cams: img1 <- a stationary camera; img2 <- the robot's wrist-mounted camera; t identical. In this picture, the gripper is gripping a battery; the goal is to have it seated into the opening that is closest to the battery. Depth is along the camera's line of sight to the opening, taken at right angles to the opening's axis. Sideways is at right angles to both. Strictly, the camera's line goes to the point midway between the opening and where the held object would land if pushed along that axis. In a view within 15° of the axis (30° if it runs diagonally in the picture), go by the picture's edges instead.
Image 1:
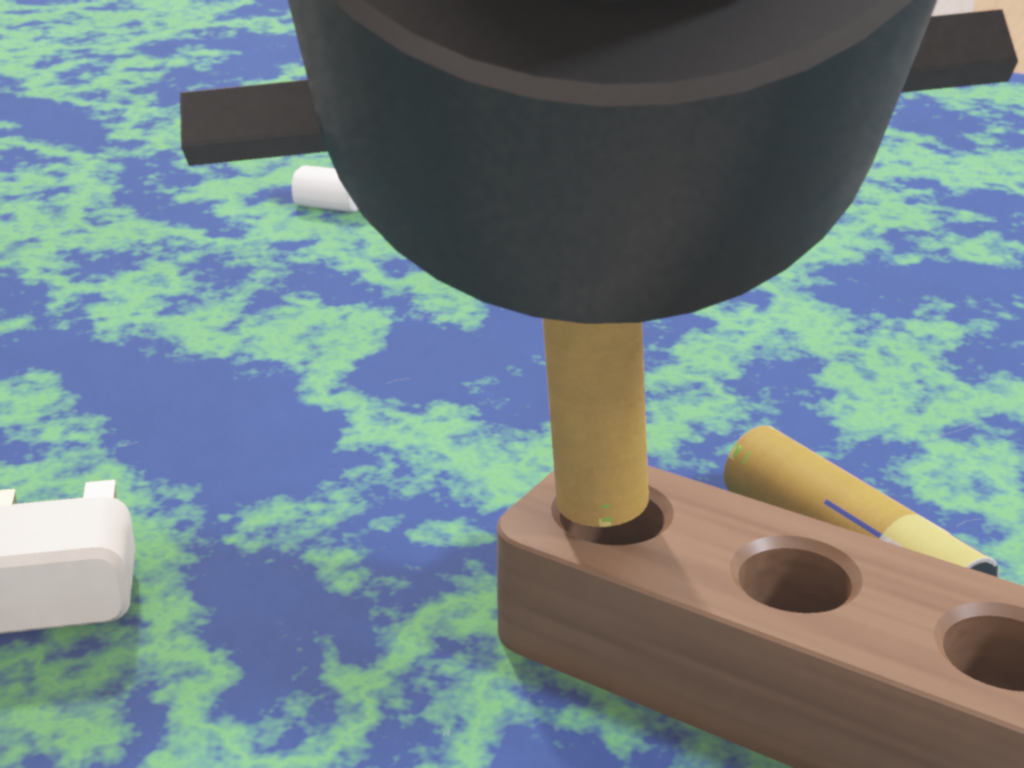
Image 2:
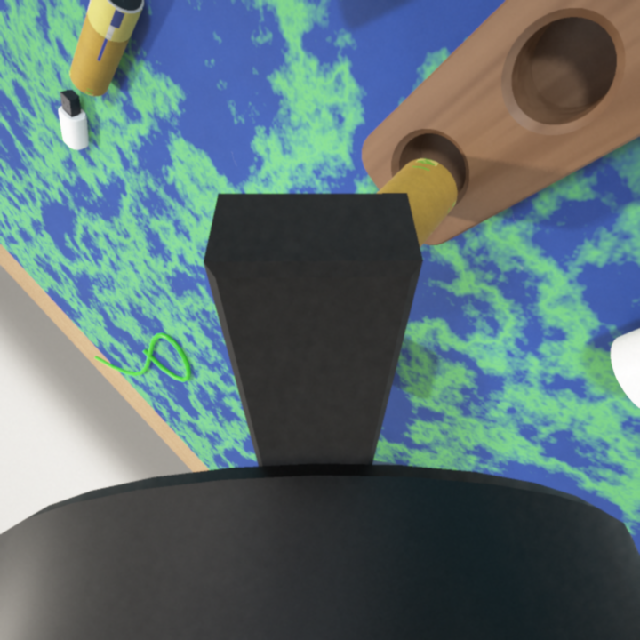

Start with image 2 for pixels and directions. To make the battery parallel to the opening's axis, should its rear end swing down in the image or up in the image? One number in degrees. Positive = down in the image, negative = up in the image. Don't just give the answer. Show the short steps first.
Tip at (427, 189)
10 mm back along its center line: (411, 206)
If it were straight, that would be at (410, 203)
The difference has a component of 2.7 px down in the image
At about 3.66 px/mm, that's 2.7 / 3.66 = 0.7 mm
Its rear end leans asin(0.7 / 10) = 4° that way, so its tip points up in the image
Answer: -4

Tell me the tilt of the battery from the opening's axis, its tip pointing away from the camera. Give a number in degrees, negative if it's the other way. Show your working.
Tip at (427, 189)
10 mm back along its center line: (411, 206)
If it were straight, that would be at (410, 203)
The difference has a component of 1.5 px away from the camera
At about 3.05 px/mm, that's 1.5 / 3.05 = 0.5 mm
Its rear end leans asin(0.5 / 10) = 3° that way, so its tip points toward the camera
Answer: -3

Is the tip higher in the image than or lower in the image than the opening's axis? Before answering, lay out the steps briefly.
Tip at (427, 189), opening at (428, 173)
Gap along the axis ≈ 4.0 mm
Pushed straight in, it lands at (433, 183)
Its miss has a component of 11.5 px down in the image
Scale that way ≈ 3.46 px/mm
Offset = 11.5 / 3.46 = 3.3 mm
Answer: lower
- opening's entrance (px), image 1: (612, 510)
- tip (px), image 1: (602, 500)
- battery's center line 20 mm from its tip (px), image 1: (597, 415)
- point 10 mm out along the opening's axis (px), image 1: (614, 467)
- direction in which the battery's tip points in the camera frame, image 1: [0.08, 0.86, 0.51]
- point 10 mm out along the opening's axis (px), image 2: (411, 186)
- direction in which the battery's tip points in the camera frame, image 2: [0.57, -0.64, 0.52]
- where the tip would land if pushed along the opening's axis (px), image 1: (601, 517)
